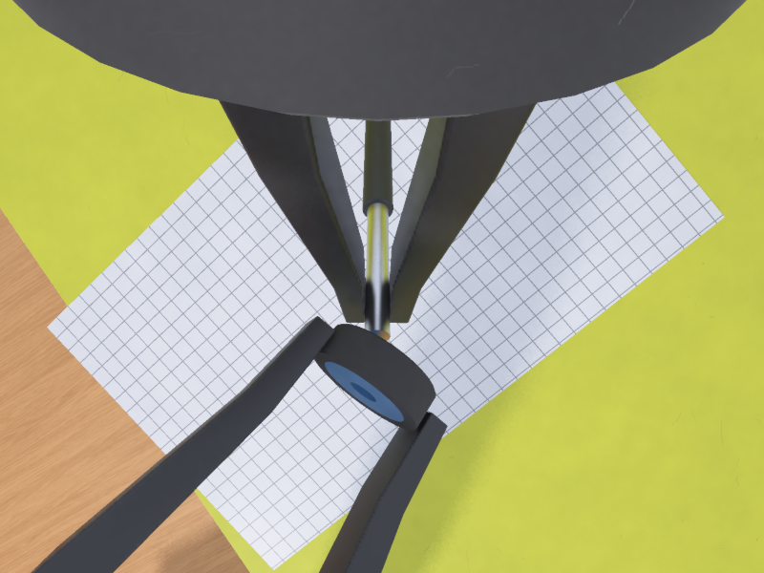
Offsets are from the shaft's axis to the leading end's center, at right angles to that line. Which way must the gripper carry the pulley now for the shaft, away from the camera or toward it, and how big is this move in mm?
Away from the camera, 3 mm.
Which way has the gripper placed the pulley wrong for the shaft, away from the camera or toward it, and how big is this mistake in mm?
Toward the camera, 3 mm.
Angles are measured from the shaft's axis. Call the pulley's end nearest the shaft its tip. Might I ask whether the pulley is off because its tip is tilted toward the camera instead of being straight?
Yes
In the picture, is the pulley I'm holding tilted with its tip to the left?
No
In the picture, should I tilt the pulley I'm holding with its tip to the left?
Yes
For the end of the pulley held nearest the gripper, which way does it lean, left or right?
left
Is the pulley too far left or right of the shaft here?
right
